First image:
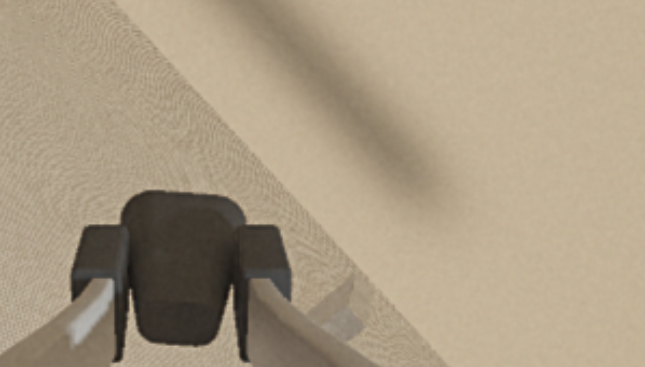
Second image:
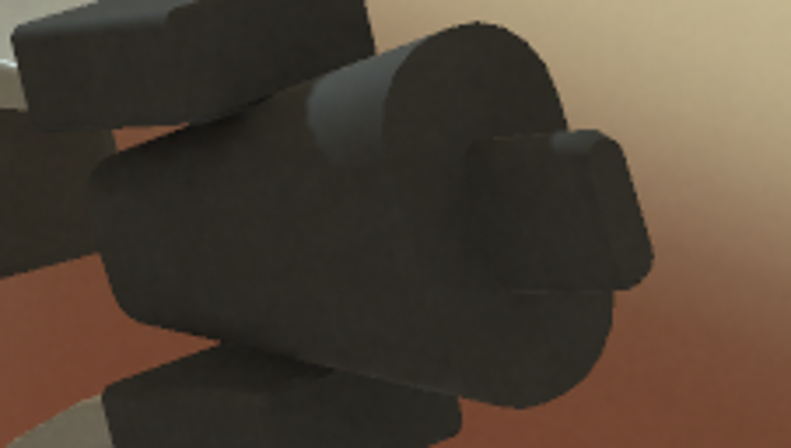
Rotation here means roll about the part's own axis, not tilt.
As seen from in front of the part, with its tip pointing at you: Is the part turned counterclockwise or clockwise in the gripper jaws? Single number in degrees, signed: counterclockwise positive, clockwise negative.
4

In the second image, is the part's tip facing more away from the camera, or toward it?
Toward

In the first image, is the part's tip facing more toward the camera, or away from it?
Away

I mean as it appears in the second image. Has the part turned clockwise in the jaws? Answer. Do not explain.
No

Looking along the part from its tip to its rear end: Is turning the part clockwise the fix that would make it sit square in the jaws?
Yes
